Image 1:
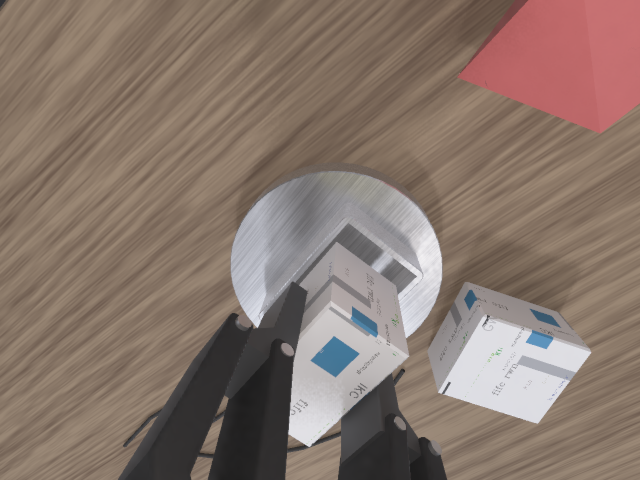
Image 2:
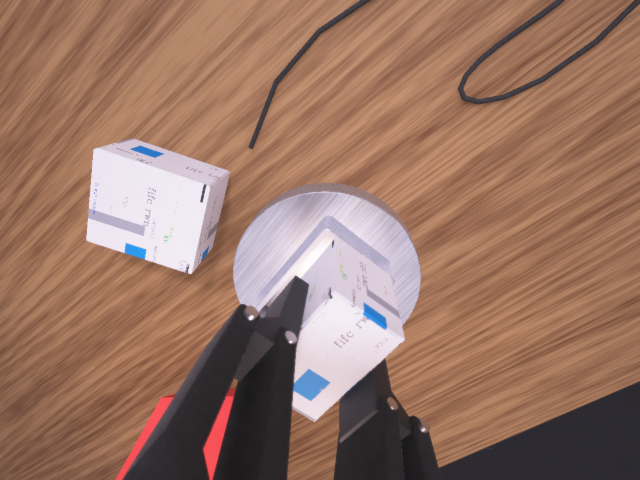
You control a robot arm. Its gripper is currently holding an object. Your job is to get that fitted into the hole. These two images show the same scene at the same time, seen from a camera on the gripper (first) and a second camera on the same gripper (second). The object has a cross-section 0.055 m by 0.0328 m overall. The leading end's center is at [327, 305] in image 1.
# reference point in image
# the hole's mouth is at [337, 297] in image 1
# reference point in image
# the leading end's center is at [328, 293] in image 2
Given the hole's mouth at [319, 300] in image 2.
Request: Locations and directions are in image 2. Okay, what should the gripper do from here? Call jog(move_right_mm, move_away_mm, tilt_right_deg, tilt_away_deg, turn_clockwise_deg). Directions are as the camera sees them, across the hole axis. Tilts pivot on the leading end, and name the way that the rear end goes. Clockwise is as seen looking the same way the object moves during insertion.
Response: jog(-4.2, 4.5, -1, 0, 1)
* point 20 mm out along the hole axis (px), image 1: [336, 323]
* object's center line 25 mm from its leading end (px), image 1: [323, 338]
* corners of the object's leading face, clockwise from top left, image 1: [337, 243], [392, 284], [319, 359], [266, 324]
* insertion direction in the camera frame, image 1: [0.07, -0.39, 0.92]
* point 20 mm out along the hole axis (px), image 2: [316, 323]
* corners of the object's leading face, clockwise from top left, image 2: [337, 237], [387, 274], [320, 342], [273, 311]
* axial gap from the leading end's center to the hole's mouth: 0 mm
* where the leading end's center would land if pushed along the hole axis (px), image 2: [328, 293]
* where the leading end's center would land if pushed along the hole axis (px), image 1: [327, 305]
